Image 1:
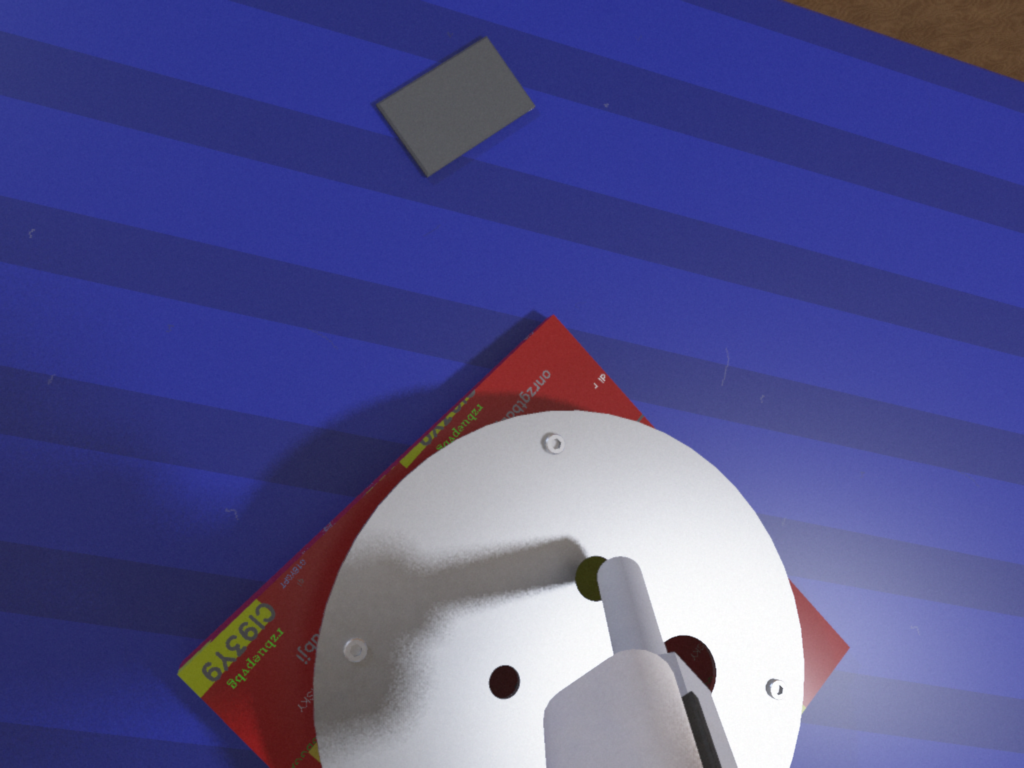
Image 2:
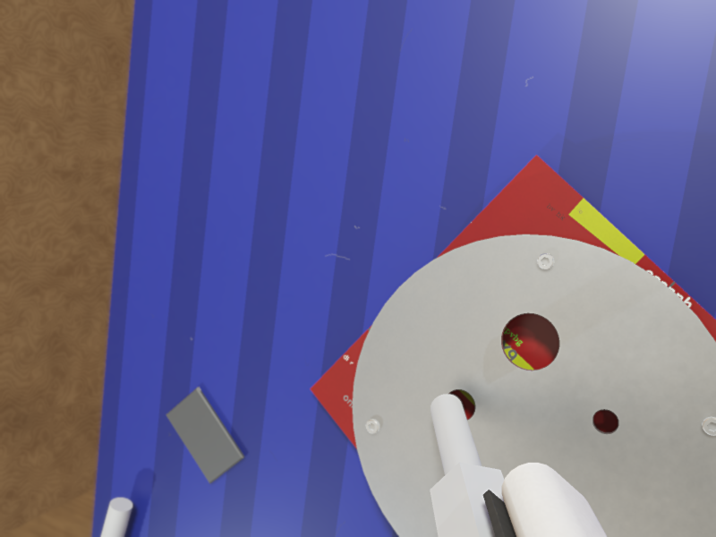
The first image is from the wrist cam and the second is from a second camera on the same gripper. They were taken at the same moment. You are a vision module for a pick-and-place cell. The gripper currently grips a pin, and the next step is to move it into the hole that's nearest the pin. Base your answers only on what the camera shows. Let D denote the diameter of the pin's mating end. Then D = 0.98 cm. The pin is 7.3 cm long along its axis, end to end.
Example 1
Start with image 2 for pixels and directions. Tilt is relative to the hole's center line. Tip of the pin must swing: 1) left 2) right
2
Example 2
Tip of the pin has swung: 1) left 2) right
1
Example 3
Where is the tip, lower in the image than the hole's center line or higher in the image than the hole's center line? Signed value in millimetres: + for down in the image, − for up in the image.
-1.1
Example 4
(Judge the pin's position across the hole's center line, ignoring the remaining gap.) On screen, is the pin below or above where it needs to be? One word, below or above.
above
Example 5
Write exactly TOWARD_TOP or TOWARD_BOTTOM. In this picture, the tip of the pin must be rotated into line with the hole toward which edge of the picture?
TOWARD_BOTTOM
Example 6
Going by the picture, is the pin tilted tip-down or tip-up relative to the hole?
tip-up
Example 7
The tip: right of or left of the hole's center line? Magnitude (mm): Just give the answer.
1.1 mm left
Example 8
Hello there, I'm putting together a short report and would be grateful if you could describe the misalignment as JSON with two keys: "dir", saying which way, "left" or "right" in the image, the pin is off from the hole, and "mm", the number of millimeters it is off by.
{"dir": "left", "mm": 1.1}
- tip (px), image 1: [619, 576]
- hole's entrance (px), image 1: [596, 578]
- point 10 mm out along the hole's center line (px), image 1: [614, 581]
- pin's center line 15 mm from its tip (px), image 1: [629, 613]
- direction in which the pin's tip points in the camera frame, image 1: [0.00, -0.28, 0.96]
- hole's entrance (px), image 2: [459, 405]
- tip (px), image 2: [446, 408]
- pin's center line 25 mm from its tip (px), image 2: [459, 454]
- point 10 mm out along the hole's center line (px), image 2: [450, 412]
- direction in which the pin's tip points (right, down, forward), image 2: [0.00, -0.28, 0.96]
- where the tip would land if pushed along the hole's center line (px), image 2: [456, 401]
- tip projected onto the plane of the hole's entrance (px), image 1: [600, 573]
